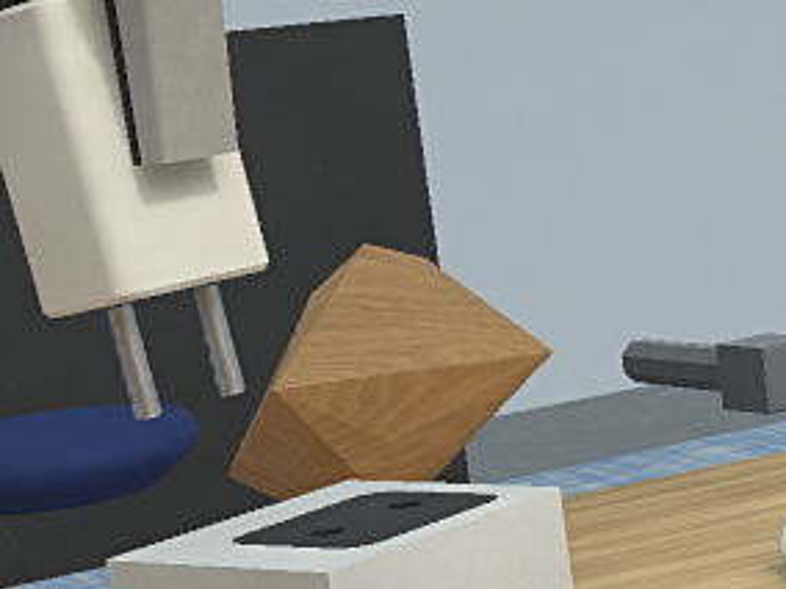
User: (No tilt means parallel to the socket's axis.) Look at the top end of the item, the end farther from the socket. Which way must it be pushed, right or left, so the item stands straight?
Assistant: Right

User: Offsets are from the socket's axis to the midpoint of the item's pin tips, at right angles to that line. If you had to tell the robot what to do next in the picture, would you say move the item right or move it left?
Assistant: I'd say move it right.

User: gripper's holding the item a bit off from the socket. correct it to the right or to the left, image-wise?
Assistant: to the right

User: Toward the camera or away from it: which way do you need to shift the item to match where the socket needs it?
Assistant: Toward

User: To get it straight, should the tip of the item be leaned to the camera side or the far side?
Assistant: Lean it 6° to the far side.

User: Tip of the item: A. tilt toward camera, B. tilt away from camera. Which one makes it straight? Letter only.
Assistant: B

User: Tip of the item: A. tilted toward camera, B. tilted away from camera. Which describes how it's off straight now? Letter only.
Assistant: A
